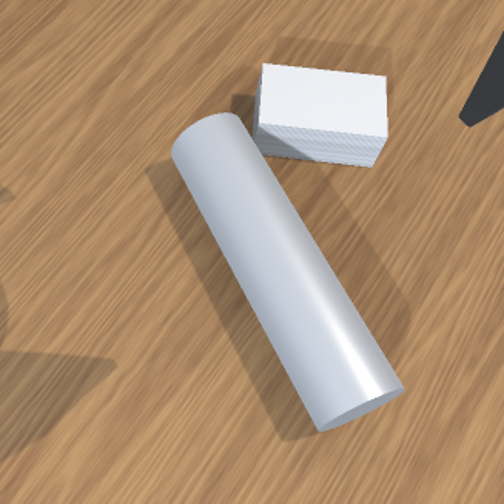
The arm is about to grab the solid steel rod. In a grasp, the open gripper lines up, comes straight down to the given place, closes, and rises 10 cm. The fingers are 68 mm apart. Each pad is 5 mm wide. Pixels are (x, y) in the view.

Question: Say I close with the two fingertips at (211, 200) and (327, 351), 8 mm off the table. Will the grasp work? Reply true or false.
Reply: false
